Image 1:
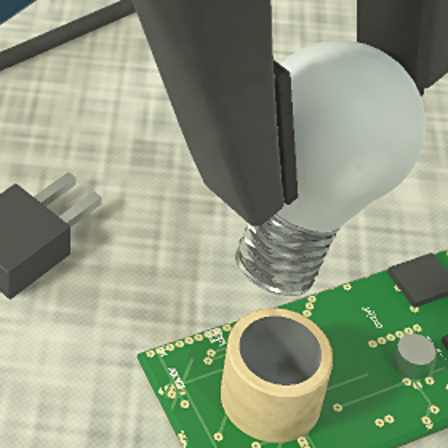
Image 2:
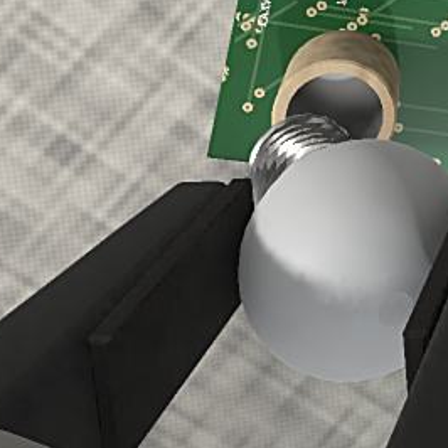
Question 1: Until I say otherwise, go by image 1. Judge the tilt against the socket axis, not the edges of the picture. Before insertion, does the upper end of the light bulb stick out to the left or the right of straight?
right

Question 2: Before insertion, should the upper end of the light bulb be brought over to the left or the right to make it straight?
left

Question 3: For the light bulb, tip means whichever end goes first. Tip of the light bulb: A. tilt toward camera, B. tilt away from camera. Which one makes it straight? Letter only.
B

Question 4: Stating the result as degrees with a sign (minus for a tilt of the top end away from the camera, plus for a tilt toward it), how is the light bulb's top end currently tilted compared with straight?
-15.9°

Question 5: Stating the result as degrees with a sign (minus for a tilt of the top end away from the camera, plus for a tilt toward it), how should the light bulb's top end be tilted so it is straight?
+15.9°

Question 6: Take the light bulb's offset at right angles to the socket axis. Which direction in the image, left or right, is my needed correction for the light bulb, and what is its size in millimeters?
Right, 4 mm
